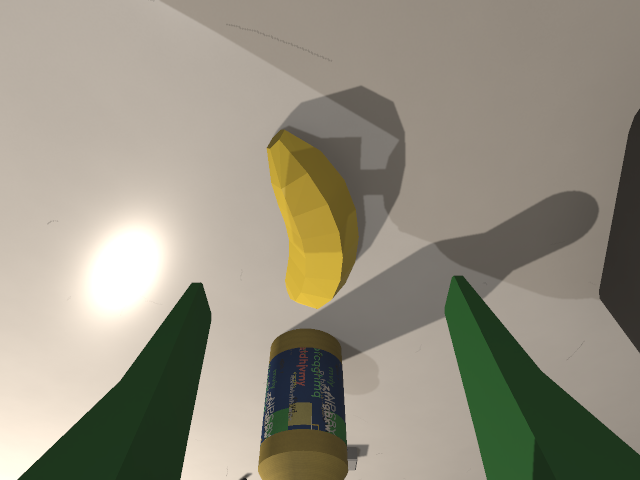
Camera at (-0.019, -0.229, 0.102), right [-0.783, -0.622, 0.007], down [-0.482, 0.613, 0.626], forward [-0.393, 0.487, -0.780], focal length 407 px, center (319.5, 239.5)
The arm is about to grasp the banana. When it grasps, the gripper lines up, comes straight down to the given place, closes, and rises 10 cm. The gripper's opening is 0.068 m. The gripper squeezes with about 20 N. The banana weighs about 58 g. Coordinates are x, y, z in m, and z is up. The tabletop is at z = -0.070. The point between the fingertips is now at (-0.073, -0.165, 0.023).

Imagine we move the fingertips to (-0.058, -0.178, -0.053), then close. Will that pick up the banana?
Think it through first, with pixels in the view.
Open fingertips: (228, 125) and (399, 119)
Their height above the table: 0.017 m
Way in: clear.
Between the pads: nothing. They close 0.007 m to the side of it.
Answer: No

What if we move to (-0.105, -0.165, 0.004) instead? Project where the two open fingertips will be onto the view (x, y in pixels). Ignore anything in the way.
(300, 299) and (495, 294)

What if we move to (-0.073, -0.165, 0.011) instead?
(215, 271) and (438, 265)

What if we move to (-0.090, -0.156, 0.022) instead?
(243, 335) and (461, 330)
